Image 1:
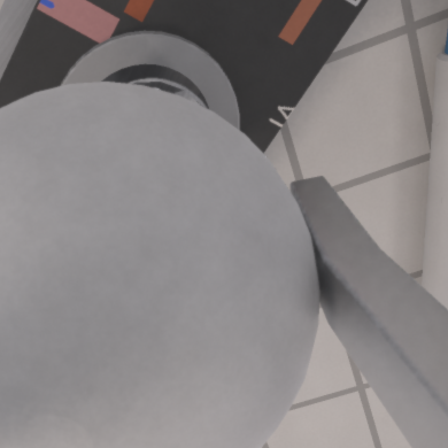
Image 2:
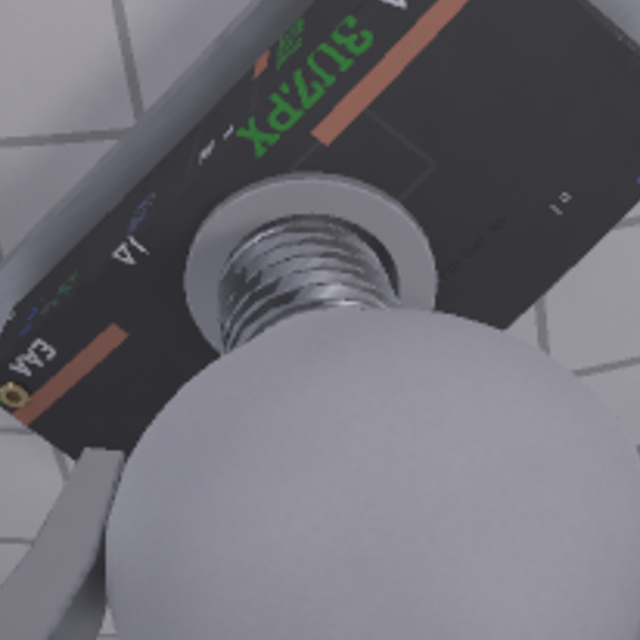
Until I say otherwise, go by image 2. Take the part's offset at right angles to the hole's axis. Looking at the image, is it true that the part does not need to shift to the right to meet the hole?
No
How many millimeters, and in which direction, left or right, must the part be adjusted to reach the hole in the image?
1.4 mm, right
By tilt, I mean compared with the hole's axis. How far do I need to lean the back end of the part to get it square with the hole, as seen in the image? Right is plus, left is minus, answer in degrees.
-9°
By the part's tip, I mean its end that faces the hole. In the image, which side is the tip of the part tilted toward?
Left
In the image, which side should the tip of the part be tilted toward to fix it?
Right
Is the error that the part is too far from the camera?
No
